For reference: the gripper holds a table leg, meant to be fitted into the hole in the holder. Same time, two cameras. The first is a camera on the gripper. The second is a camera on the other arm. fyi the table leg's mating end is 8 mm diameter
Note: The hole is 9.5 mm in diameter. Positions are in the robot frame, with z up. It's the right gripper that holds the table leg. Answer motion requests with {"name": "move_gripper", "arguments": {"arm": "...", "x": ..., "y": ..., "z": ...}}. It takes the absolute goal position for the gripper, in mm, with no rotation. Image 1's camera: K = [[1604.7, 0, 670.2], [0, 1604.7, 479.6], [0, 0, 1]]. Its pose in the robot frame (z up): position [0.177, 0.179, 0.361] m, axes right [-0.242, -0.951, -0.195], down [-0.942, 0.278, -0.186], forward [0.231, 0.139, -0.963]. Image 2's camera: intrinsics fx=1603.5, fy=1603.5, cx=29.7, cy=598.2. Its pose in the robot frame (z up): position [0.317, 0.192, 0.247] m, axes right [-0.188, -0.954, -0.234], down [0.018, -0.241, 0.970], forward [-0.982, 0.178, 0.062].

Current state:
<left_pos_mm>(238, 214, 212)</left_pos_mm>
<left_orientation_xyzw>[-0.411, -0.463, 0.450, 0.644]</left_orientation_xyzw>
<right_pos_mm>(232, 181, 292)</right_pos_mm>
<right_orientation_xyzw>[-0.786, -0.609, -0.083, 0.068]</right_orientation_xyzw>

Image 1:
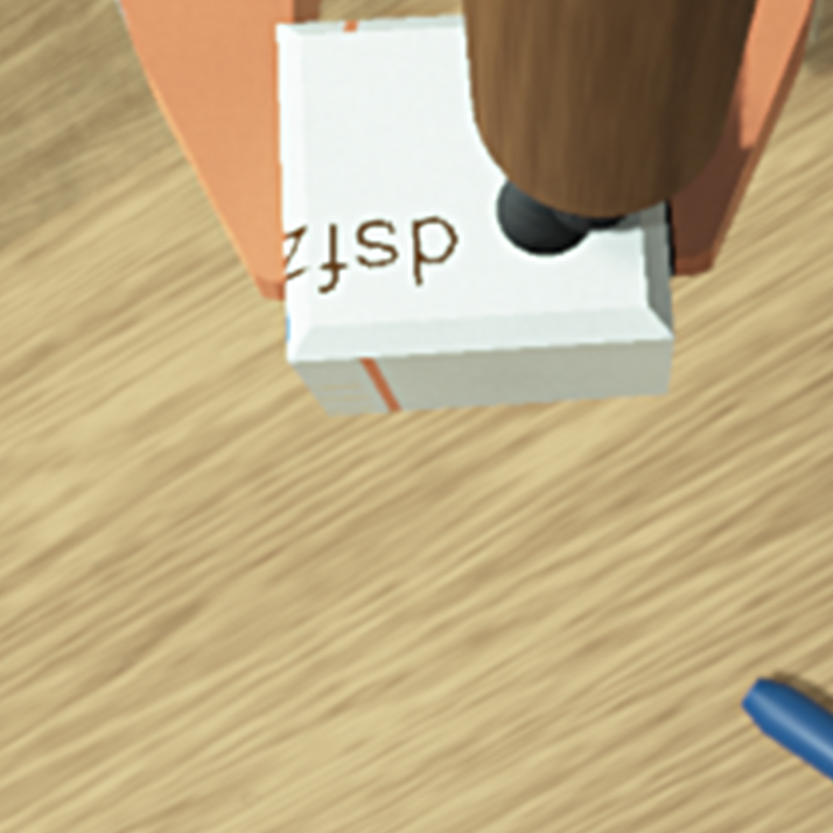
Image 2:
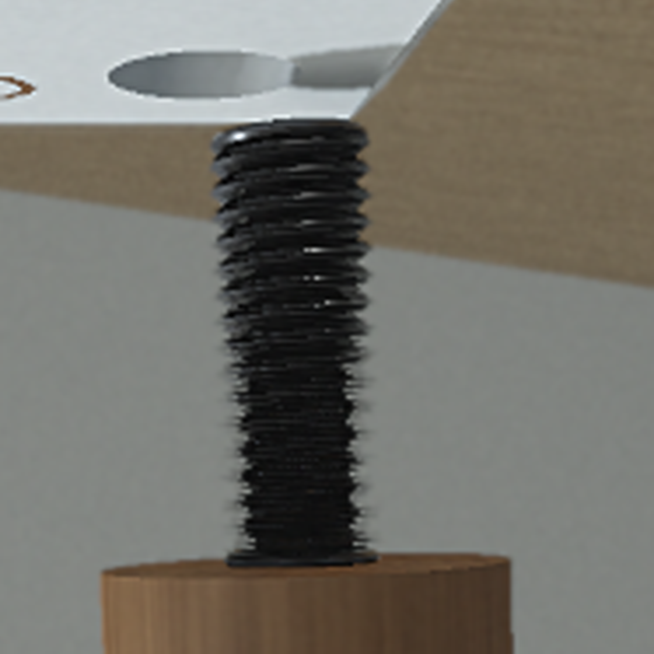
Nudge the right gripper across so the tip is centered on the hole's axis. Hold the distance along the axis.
{"name": "move_gripper", "arguments": {"arm": "right", "x": 233, "y": 185, "z": 293}}
